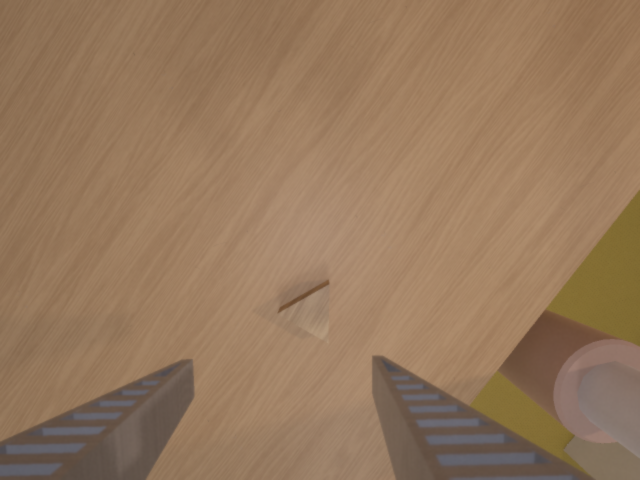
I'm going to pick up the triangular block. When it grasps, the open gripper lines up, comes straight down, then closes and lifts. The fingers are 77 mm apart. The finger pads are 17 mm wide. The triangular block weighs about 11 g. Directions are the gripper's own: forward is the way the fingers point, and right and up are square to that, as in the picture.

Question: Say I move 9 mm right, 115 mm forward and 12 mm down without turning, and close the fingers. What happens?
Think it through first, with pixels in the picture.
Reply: Open fingertips: (264, 315) and (355, 313)
Their height above the table: 4 mm
Way in: clear.
The fingers overlap it by 13 mm from their tips.
Width at the pads: 41 mm
Once gripped, the pads press on it head-on.
Weight: about 11 g
Center of mass: (311, 310), 7 mm horizontally from the middle of where it's gripped
The pads can hold that.
Answer: It's held firmly, and lifts cleanly.

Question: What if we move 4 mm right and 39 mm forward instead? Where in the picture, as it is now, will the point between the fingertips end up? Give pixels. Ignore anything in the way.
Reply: (297, 337)

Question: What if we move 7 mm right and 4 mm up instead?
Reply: (299, 367)
